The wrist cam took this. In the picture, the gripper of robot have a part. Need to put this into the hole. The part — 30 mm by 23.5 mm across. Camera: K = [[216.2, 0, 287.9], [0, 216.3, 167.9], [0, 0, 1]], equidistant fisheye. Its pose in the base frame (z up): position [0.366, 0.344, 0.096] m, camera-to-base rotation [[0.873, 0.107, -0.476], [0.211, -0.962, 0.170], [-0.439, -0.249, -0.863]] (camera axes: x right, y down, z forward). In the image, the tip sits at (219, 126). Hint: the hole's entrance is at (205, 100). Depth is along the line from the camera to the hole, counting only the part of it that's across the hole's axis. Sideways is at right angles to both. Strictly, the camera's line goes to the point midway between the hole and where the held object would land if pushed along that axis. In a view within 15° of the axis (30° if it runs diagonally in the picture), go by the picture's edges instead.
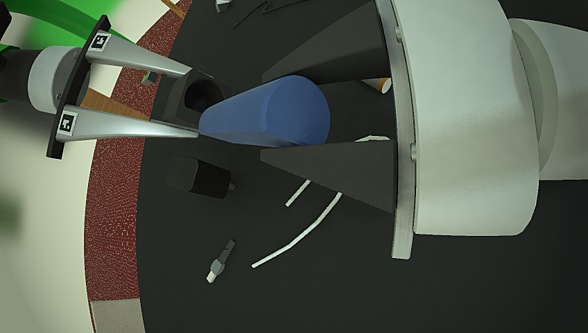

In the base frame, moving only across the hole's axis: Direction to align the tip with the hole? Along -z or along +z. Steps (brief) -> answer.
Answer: Move toward the bottom of the picture ≈ -19.6 mm, along [0.14, -0.77, -0.62]
Move to the far side ≈ -2.8 mm, along [0.17, 0.63, -0.76]
z: -19.6 × -0.62 + -2.8 × -0.76 = 14.3 mm
Final answer: +z

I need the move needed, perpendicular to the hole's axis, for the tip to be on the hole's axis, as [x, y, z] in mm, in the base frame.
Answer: [-3.3, 13.4, 14.3]

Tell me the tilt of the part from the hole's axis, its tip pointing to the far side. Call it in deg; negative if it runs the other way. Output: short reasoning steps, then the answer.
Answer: If it were straight, the part would be seen about 31° from end-on
It's seen about 18° from end-on
Its back end leans 31 - 18 = 13° to the near side, so its tip points to the far side
Final answer: 13

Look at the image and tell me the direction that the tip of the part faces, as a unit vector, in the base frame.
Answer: [-0.91, 0.14, -0.39]

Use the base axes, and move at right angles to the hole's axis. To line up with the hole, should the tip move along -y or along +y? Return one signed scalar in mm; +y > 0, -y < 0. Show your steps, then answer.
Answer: Move toward the bottom of the picture ≈ -19.6 mm, along [0.14, -0.77, -0.62]
Move to the far side ≈ -2.8 mm, along [0.17, 0.63, -0.76]
y: -19.6 × -0.77 + -2.8 × 0.63 = 13.3 mm
Final answer: 13.3

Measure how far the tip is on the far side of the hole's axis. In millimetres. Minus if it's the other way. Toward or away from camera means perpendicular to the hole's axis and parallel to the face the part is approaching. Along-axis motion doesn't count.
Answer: 2.8
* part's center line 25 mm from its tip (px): (232, 124)
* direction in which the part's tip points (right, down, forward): [-0.59, -0.14, 0.80]
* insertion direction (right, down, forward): [-0.75, -0.05, 0.66]
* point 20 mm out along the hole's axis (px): (220, 94)
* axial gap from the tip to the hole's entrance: 3.3 mm
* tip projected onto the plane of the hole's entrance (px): (217, 126)
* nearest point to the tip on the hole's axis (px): (208, 99)
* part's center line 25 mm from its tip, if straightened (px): (240, 122)
